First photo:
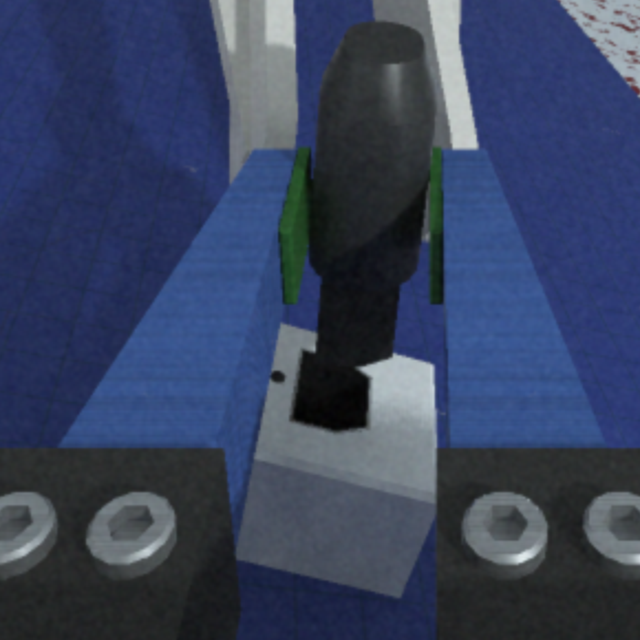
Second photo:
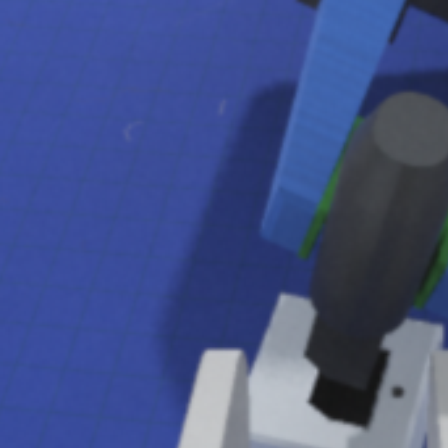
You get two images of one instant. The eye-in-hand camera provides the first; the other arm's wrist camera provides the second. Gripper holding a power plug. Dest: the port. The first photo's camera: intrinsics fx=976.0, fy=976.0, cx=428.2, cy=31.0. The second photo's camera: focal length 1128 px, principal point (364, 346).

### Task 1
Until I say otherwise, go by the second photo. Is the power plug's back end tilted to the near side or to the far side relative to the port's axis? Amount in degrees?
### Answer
0°

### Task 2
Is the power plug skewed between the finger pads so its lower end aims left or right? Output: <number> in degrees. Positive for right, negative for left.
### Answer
6

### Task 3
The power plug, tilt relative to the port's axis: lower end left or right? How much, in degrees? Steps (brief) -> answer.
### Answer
Lower end at (344, 342)
30 mm back along its center line: (391, 200)
If it were straight, that would be at (334, 200)
The difference has a component of 57.2 px right
At about 8.15 px/mm, that's 57.2 / 8.15 = 7.0 mm
Its back end leans asin(7.0 / 30) = 13° that way, so its lower end points left
Answer: 13° left

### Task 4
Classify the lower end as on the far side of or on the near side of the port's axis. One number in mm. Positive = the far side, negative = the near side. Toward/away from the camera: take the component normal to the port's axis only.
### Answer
0.0
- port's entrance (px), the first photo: (333, 392)
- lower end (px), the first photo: (356, 330)
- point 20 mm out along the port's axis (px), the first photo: (378, 270)
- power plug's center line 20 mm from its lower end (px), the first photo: (368, 202)
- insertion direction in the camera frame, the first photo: [-0.32, 0.90, 0.29]
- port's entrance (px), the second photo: (347, 382)
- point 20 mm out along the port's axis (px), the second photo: (341, 301)
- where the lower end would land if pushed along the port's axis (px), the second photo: (347, 382)
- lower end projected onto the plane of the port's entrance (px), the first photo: (333, 392)
